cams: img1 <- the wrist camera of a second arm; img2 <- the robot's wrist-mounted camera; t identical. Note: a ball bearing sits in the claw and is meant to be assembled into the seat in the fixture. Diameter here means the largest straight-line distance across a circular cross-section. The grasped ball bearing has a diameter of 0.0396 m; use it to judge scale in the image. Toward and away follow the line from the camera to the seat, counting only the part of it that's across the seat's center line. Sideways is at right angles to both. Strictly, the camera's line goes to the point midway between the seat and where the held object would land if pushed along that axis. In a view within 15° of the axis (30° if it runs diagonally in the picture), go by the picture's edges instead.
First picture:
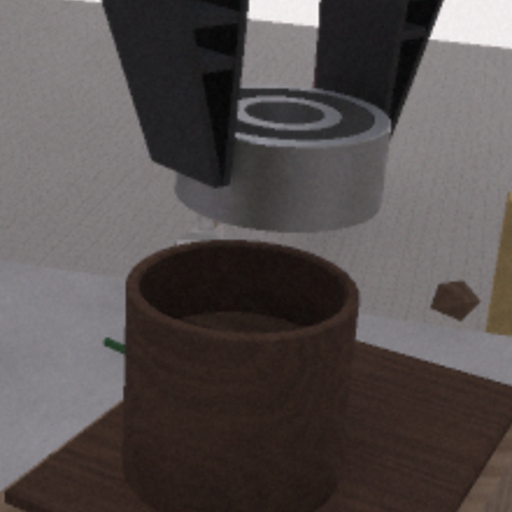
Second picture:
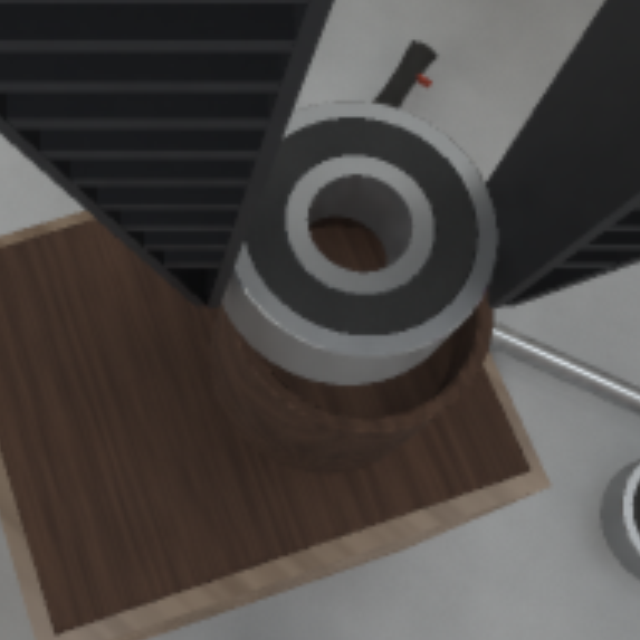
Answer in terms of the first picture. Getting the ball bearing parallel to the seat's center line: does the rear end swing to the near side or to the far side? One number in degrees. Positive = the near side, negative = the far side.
0.0
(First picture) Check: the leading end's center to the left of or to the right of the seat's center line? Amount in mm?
5 mm right
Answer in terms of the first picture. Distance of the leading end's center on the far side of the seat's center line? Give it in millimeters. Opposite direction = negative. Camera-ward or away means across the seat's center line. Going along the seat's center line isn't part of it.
4
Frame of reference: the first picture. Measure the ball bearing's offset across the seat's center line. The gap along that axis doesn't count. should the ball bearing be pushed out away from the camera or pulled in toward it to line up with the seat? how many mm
pulled in toward the camera, 4 mm
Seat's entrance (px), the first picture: [243, 284]
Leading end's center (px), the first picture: [278, 193]
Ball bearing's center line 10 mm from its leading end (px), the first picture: [282, 143]
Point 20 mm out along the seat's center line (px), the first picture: [249, 186]
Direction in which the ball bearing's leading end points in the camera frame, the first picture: [-0.07, 0.92, 0.40]
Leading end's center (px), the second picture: [339, 260]
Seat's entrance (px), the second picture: [361, 300]
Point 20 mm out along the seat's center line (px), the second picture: [387, 260]
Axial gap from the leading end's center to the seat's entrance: 18 mm
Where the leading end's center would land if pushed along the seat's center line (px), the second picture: [319, 296]
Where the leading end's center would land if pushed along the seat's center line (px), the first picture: [272, 276]
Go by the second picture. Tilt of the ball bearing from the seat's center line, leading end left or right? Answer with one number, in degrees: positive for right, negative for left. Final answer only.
0.0
